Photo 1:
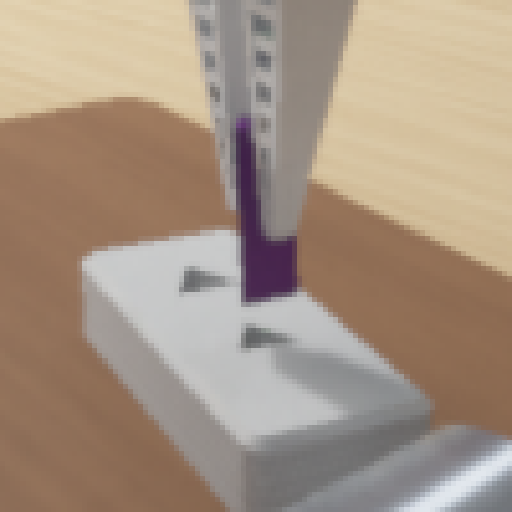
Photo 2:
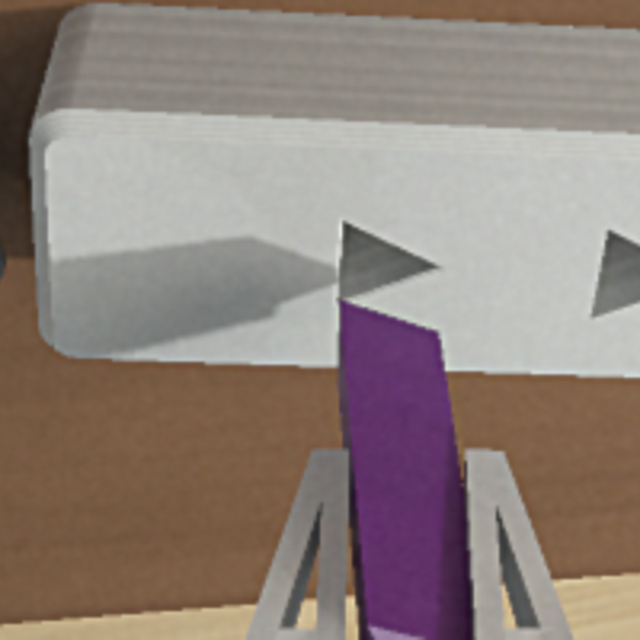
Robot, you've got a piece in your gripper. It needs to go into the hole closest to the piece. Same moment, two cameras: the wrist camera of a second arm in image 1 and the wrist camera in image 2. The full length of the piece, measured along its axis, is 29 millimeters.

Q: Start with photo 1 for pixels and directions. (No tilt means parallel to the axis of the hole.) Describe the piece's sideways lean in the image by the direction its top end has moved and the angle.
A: Left, 2°
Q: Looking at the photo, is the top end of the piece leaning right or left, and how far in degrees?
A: Left, 2°
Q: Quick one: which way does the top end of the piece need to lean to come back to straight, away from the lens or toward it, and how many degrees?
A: Toward the lens, 5°
